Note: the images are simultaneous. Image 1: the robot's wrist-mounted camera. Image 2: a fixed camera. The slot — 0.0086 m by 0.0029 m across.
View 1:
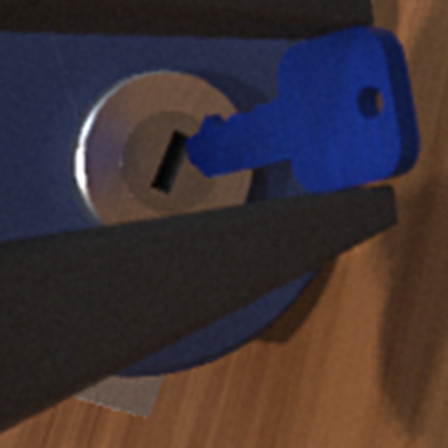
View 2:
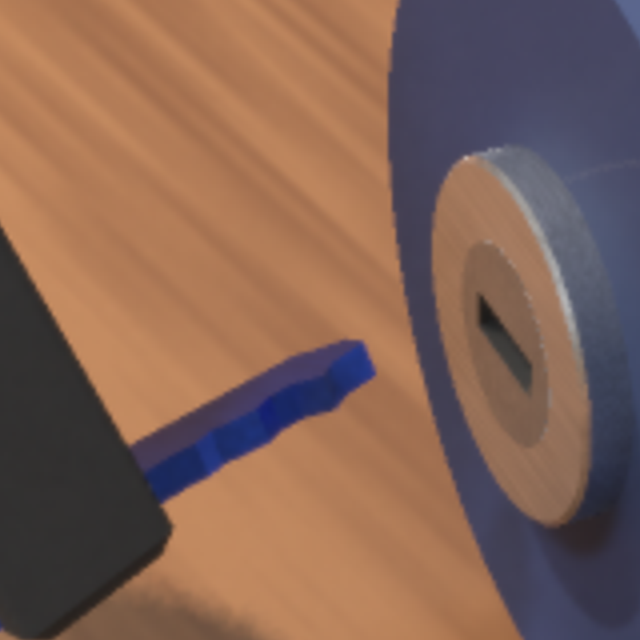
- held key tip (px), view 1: [193, 150]
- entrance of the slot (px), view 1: [171, 162]
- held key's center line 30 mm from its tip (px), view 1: [359, 107]
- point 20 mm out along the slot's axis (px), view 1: [246, 157]
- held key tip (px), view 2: [362, 356]
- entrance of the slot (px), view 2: [505, 344]
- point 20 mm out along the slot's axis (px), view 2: [227, 420]
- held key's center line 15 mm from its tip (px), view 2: [173, 460]
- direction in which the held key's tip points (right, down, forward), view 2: [0.84, -0.49, 0.24]
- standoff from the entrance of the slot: 10 mm
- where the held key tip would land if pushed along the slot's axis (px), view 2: [508, 317]
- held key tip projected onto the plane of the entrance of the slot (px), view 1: [156, 152]

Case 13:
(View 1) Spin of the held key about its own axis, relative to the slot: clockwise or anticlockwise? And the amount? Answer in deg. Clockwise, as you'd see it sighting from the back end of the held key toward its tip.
anticlockwise, 30 degrees

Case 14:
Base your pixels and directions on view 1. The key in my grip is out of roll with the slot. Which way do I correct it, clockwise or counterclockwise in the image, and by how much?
Clockwise, by 30°.

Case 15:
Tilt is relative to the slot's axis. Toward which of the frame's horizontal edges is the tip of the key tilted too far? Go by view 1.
Toward the bottom edge

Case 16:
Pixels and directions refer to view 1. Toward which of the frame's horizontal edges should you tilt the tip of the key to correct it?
Toward the top edge

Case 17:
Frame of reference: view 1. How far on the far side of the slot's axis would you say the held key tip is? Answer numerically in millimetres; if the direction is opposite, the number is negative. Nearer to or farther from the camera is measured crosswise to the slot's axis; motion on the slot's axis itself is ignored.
-2

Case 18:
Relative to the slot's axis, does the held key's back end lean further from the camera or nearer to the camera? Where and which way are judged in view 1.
further

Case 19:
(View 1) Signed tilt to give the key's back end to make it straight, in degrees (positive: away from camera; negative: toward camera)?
-11°

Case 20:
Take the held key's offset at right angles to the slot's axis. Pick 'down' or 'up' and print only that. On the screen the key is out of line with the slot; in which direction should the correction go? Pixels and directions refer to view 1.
down
